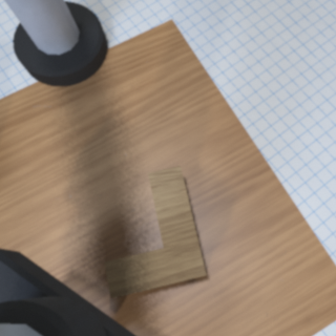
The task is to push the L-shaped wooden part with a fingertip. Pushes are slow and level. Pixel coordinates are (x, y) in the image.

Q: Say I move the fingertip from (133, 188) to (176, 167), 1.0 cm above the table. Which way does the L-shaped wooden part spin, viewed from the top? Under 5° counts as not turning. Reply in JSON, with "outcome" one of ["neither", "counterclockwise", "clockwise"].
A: {"outcome": "clockwise"}
